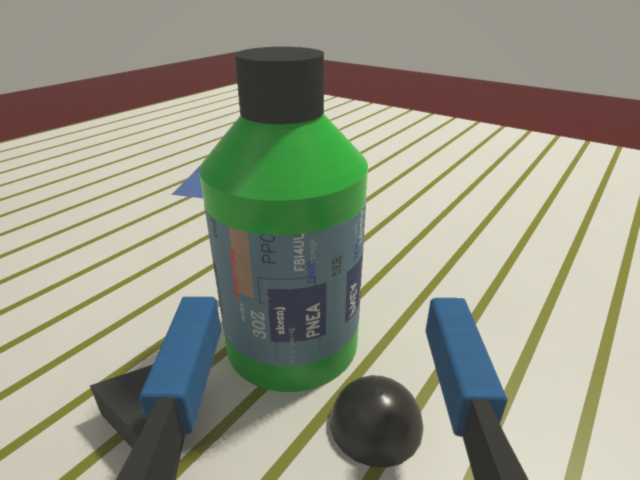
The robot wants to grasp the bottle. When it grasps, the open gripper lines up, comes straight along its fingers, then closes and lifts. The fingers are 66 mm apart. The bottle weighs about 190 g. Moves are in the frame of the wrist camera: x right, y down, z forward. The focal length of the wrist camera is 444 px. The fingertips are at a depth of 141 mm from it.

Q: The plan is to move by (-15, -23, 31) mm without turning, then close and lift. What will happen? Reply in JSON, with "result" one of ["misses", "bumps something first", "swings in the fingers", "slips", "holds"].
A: {"result": "holds"}

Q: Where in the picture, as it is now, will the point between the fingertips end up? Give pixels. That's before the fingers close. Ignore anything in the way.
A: (284, 241)

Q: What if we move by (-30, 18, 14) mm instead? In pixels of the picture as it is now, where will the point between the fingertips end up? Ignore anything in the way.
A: (238, 358)

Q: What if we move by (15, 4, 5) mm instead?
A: (369, 323)

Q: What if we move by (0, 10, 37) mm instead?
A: (322, 325)

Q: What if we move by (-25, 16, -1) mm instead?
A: (242, 367)

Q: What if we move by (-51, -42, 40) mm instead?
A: (197, 194)

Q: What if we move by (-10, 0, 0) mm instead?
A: (292, 315)
